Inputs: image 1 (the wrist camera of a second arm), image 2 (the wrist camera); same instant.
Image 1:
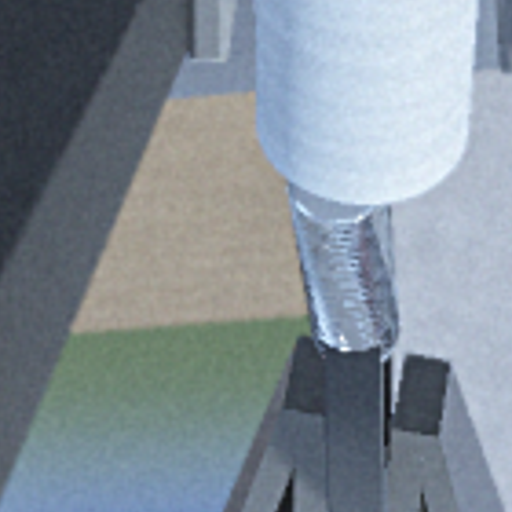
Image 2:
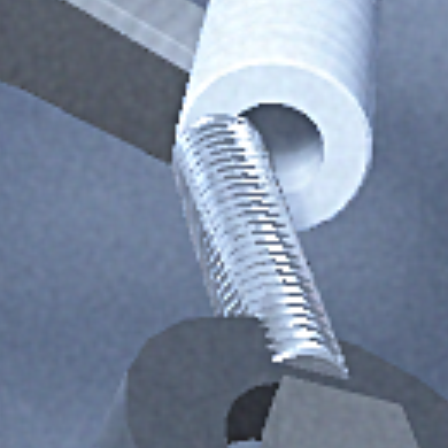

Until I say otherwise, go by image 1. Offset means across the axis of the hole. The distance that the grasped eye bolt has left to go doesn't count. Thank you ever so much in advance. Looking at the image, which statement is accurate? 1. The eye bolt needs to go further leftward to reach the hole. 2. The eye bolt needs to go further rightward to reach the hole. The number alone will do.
2
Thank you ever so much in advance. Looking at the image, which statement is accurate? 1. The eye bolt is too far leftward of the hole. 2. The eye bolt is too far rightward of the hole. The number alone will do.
1
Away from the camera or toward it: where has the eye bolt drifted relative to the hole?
Toward it
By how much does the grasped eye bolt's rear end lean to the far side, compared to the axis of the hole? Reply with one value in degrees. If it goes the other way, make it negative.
+16
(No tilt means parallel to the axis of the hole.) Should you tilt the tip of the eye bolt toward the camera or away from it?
away
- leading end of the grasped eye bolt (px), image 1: [336, 175]
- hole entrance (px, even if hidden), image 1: [361, 124]
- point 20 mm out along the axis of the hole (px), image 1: [355, 288]
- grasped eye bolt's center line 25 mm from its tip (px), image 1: [352, 301]
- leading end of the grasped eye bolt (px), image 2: [217, 152]
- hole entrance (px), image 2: [273, 148]
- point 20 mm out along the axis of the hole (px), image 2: [252, 283]
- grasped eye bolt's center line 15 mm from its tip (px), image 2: [251, 258]
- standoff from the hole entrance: 1 mm
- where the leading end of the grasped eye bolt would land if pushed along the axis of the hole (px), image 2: [218, 145]
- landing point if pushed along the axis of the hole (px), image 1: [336, 165]
